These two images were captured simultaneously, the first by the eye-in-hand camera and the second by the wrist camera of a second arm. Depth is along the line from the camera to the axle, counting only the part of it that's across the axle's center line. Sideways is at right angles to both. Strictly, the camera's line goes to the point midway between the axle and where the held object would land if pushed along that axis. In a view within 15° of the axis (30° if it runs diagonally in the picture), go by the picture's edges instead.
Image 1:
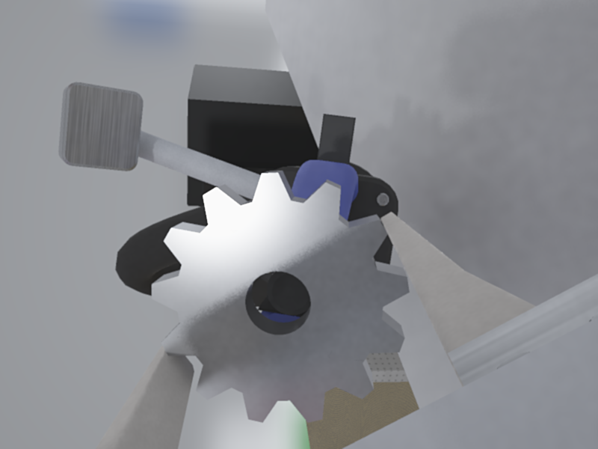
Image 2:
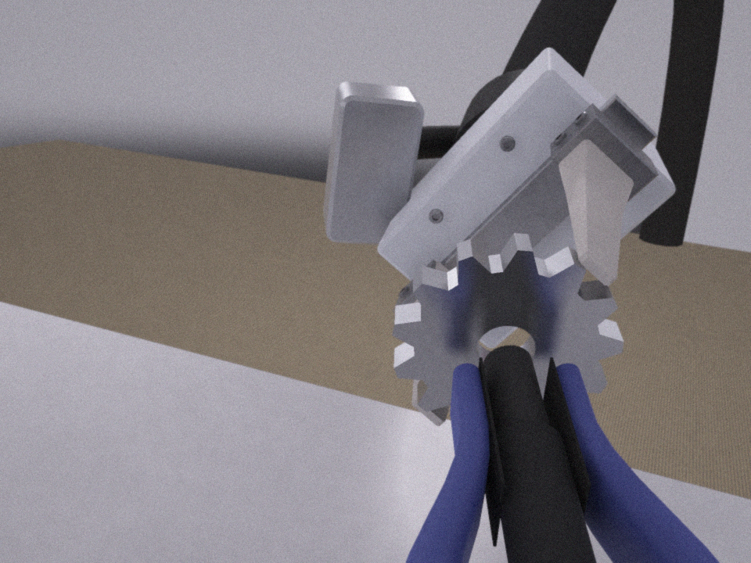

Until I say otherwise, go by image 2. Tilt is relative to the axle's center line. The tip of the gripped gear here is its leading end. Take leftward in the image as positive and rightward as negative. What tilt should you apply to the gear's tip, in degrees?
-1.9°

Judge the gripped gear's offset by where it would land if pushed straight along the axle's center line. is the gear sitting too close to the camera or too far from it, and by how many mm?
too close to the camera, 1.6 mm

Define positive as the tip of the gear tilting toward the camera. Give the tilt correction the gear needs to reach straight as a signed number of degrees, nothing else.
-2.4

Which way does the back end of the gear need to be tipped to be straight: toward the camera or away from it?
The back end needs to be tipped toward the camera.
